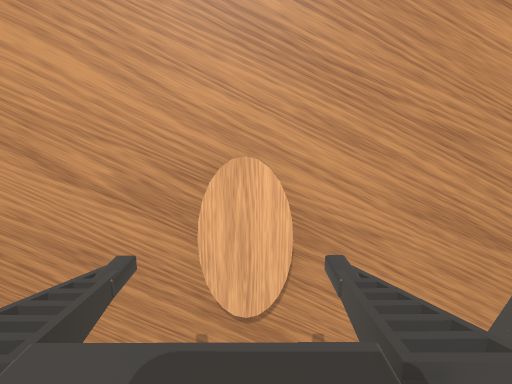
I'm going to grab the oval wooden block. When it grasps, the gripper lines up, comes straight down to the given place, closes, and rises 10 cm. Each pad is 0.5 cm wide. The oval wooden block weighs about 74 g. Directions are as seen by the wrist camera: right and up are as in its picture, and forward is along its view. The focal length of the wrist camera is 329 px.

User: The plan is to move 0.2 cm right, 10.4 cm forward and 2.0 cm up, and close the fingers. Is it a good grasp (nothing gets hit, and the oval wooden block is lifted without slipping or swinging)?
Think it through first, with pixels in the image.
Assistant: Open fingertips: [186, 209] and [299, 210]
Their height above the table: 1.8 cm
Way in: clear.
Between the pads: nothing. They close 0.4 cm short of it.
Answer: No.
